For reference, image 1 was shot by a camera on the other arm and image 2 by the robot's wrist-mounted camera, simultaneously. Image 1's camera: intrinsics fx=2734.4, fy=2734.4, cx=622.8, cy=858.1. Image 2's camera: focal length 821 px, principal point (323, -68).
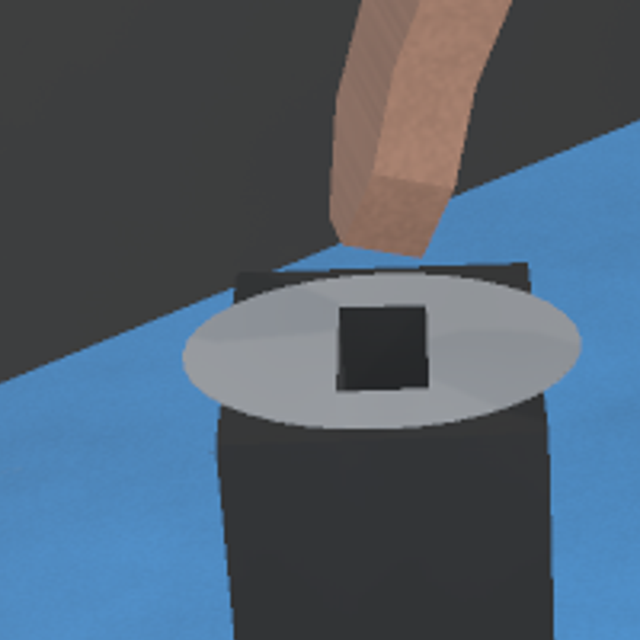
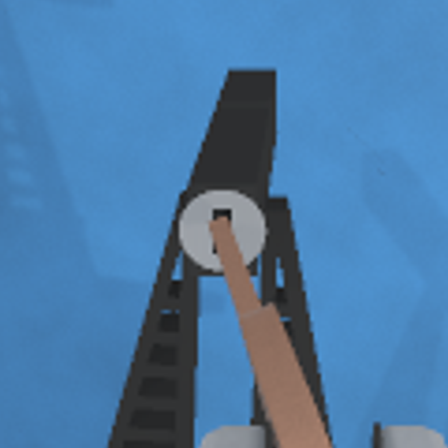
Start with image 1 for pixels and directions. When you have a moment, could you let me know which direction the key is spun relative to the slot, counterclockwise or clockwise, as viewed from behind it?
Counterclockwise
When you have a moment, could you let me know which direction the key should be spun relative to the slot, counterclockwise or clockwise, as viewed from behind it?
Clockwise
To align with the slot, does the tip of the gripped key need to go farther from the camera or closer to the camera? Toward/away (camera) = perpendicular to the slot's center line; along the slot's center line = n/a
Closer
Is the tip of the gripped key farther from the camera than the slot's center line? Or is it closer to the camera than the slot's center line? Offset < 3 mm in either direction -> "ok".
ok
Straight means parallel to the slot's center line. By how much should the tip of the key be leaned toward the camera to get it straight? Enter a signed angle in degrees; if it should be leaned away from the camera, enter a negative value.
3°
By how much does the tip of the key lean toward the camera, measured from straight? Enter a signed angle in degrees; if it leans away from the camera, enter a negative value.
-3°
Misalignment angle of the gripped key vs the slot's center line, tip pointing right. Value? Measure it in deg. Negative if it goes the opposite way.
-18
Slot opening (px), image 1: (382, 347)
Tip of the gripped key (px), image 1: (375, 237)
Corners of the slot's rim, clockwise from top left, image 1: (339, 308), (426, 304), (429, 390), (336, 393)
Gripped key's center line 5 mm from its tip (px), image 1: (415, 94)
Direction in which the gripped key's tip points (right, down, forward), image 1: [-0.30, 0.79, 0.54]
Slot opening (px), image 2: (222, 230)
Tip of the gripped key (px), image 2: (219, 228)
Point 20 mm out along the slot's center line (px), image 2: (203, 312)
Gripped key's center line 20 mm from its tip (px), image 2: (250, 314)
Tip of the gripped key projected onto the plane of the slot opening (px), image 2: (221, 218)
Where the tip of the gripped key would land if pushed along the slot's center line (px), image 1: (380, 324)
